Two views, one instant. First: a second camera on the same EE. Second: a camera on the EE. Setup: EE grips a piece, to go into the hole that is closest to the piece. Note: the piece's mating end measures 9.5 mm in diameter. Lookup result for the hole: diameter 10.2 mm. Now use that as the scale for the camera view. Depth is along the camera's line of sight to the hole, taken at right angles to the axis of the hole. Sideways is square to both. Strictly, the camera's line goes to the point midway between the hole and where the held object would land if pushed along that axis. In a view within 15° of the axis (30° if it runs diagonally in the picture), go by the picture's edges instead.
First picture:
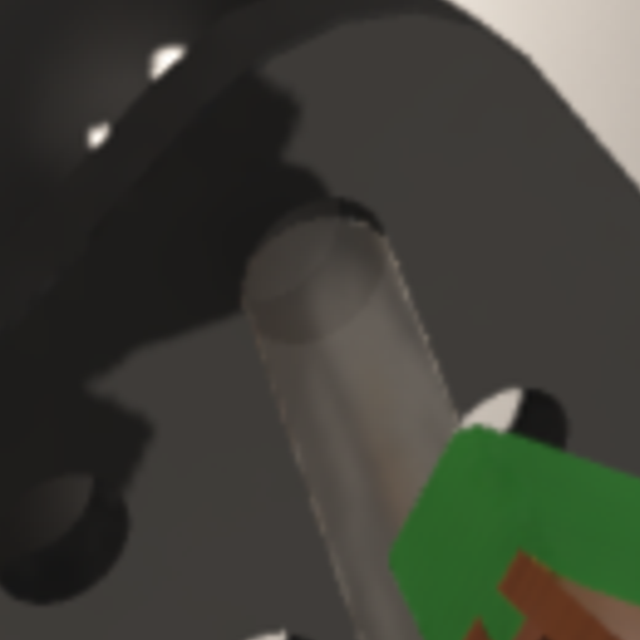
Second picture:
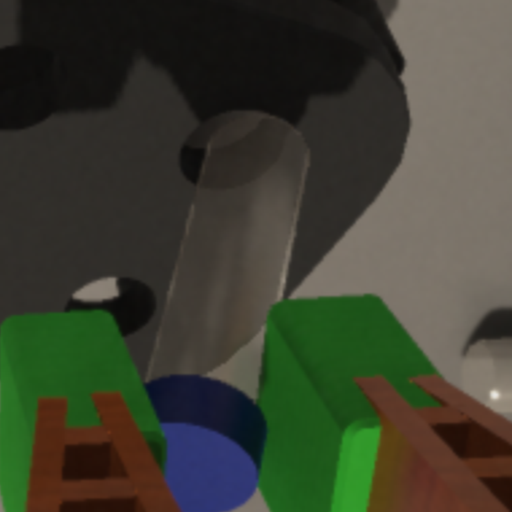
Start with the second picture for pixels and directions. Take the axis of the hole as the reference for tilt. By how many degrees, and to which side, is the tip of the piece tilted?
19.3° to the right
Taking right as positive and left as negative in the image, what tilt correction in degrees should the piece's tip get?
-19.3°
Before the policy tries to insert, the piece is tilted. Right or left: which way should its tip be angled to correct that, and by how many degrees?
Left, 19.3 degrees
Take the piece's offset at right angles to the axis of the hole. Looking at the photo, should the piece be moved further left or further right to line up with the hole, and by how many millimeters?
Further left, 2.4 mm
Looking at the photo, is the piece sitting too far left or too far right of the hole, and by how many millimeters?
Too far right, 2.4 mm
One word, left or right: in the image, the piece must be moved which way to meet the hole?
left
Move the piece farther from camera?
Yes
